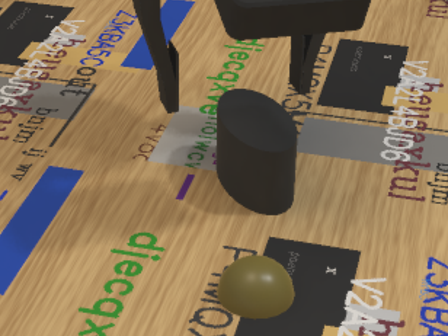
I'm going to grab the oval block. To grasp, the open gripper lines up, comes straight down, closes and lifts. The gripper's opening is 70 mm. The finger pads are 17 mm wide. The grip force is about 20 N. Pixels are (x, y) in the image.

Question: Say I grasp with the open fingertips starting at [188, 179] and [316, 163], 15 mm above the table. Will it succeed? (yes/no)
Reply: yes
